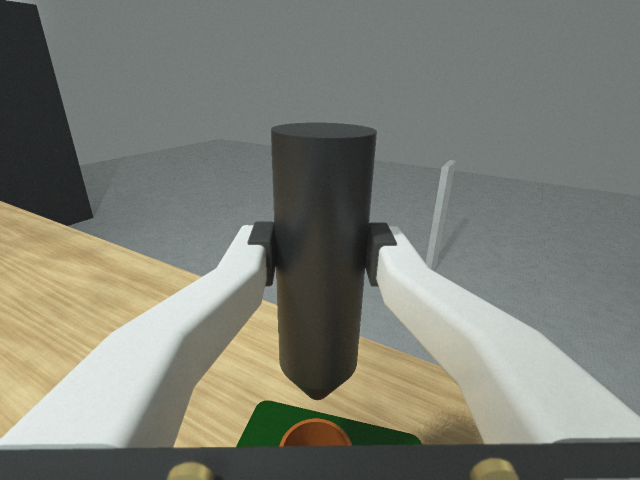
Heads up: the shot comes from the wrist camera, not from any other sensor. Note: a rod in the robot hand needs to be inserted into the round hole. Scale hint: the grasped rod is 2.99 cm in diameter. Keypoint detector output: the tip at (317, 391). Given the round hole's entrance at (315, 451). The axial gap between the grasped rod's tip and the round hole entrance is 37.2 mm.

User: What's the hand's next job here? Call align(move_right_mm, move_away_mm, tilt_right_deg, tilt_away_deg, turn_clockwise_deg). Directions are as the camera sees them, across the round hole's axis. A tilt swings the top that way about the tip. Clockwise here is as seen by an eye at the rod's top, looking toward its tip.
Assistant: align(0.0, 0.0, 0, 0, 0)
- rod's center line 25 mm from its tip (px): (318, 343)
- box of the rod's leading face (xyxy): [307, 383, 327, 400]
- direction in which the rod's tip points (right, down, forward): [-0.02, 0.91, 0.42]
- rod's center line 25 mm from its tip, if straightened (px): (318, 343)
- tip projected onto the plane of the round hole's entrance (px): (316, 451)
